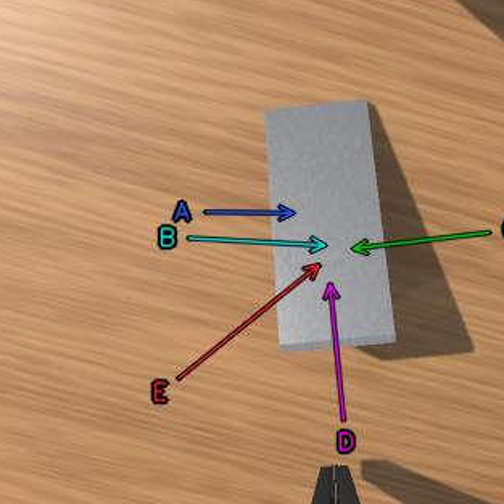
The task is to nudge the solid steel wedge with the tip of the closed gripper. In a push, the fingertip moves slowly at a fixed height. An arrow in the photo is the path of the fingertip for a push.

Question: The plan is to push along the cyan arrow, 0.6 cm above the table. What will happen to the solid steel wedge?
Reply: It slides along with almost no turn.
